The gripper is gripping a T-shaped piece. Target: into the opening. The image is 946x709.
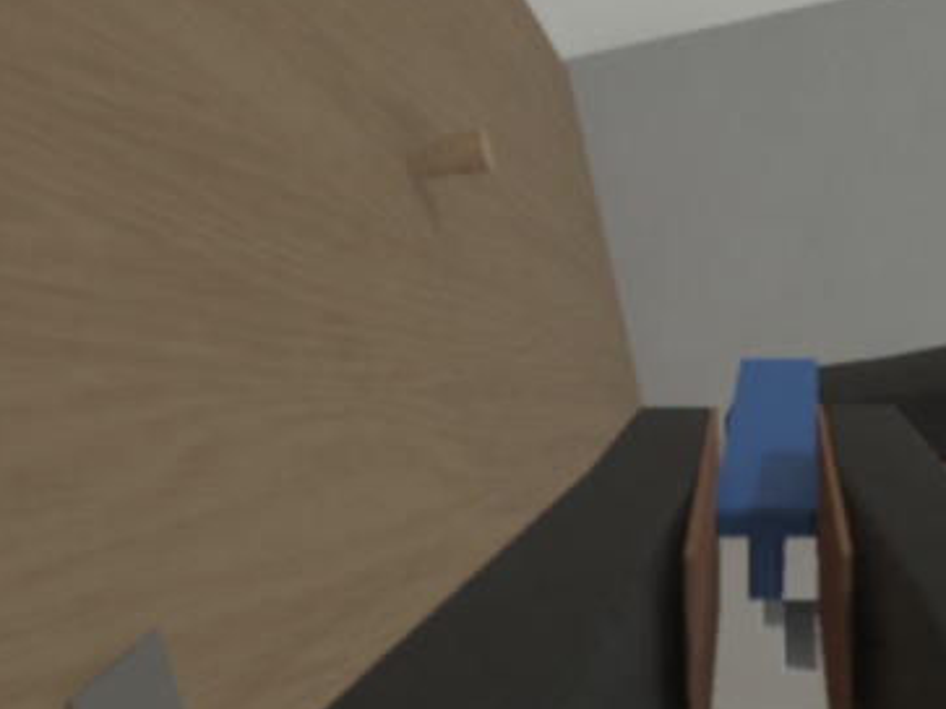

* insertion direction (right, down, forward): [-0.03, -0.24, 0.97]
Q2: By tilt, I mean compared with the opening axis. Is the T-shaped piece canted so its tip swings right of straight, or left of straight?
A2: Right
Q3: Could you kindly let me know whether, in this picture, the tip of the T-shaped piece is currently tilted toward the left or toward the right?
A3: The tip is tilted toward the right.
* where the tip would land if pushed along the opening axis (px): (778, 377)
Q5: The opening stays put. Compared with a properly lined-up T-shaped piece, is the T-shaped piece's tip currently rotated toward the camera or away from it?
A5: The tip is rotated 2° toward the camera.
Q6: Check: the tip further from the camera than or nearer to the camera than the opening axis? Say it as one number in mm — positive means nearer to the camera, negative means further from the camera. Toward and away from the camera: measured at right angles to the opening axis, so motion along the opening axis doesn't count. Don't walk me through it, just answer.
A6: 37.0
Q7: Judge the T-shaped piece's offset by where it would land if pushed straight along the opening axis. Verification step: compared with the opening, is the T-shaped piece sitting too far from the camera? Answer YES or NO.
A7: NO
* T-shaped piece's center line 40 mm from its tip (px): (766, 538)
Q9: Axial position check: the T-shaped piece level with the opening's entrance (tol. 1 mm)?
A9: no
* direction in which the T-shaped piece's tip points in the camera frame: [0.01, -0.28, 0.96]
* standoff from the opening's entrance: 6.8 mm
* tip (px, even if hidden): (779, 393)
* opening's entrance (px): (801, 636)
